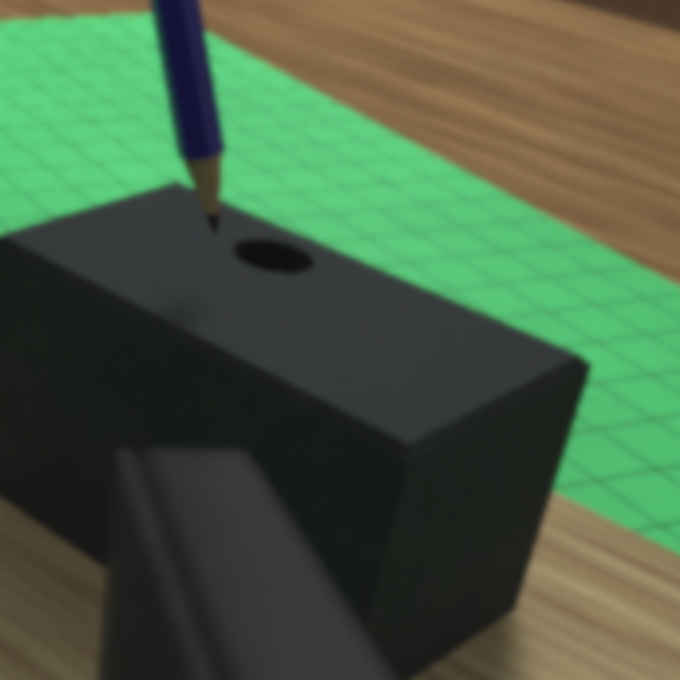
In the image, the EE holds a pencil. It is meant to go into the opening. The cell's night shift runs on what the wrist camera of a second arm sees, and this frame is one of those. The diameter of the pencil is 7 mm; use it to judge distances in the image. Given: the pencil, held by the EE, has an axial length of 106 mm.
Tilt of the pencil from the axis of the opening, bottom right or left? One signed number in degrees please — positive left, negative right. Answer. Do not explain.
-19

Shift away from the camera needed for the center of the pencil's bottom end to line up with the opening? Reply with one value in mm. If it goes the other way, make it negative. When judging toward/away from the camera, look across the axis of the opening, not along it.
12

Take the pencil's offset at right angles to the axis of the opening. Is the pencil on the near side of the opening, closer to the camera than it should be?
Yes

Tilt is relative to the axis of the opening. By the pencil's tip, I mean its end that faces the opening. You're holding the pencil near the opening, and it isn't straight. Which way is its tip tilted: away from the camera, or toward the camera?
toward

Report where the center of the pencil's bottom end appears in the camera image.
(215, 231)

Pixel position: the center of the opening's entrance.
(273, 255)

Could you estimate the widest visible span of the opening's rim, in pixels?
82 px

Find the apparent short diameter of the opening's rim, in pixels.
31 px

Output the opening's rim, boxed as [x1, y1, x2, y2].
[232, 239, 314, 273]

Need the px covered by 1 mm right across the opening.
6.6

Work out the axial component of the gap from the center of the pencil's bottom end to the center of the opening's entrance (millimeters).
7 mm

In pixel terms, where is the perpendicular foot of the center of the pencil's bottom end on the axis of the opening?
(281, 213)

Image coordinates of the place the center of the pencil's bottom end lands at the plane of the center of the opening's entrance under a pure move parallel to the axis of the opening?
(207, 275)

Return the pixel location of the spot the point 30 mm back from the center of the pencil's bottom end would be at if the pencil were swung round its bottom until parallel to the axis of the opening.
(251, 42)
